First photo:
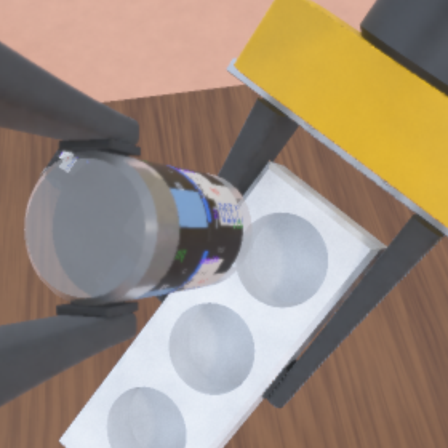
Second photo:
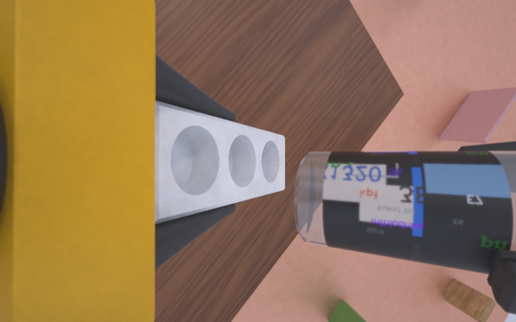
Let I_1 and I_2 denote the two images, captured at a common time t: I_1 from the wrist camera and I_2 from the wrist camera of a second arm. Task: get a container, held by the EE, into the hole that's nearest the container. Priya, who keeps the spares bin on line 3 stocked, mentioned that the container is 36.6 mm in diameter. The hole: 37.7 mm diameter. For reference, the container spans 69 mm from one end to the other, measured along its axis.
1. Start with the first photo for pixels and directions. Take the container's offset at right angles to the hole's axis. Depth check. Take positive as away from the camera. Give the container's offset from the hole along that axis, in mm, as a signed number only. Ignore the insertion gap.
+10

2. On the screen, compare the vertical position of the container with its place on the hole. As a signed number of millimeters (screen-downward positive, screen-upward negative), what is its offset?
-12 mm

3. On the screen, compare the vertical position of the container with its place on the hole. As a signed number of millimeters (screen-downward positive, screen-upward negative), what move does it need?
+12 mm

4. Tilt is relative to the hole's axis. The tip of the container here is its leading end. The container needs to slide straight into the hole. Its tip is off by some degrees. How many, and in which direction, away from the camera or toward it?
2 degrees, toward the camera.

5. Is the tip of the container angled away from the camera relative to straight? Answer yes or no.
no
